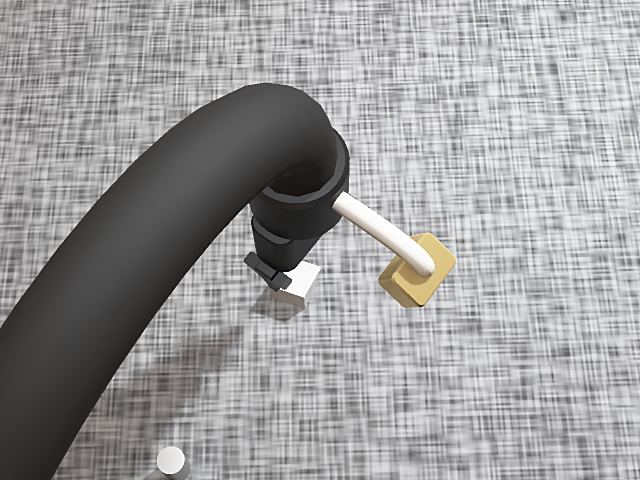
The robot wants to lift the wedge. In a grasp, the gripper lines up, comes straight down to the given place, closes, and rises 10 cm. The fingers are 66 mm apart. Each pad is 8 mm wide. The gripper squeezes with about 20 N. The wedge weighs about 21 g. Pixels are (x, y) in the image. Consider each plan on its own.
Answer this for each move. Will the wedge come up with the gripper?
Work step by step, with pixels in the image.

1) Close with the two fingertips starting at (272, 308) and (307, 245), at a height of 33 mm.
Way in: clear.
Between the pads: nothing. They close 3 mm short of it.
Answer: No.

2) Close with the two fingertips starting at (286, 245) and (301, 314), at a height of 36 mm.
Way in: clear.
Between the pads: nothing. They close 6 mm short of it.
Answer: No.
